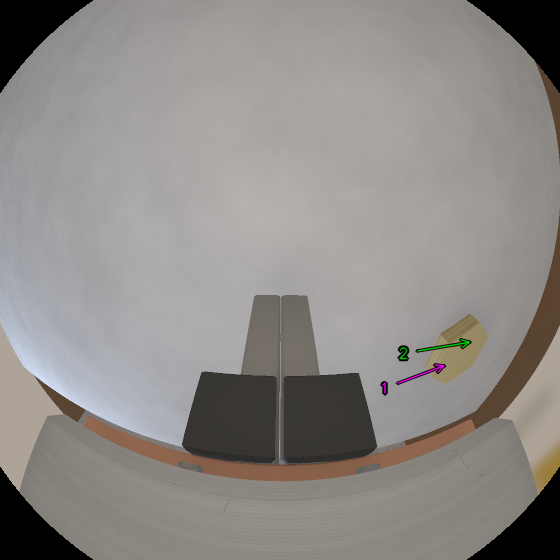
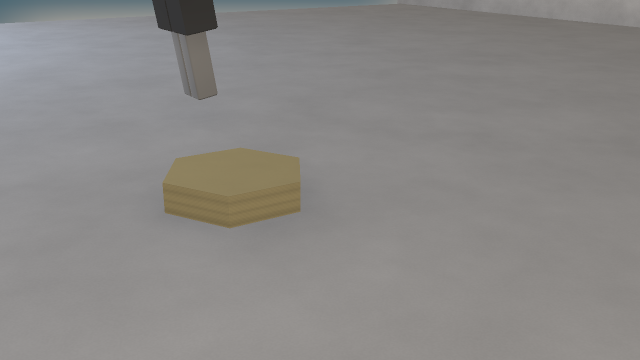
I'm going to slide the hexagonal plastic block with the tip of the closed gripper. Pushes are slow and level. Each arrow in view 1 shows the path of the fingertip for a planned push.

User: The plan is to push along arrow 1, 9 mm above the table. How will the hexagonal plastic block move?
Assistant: It slides, and turns counterclockwise by about 15° (seen from above).

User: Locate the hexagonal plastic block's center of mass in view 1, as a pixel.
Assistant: [458, 351]
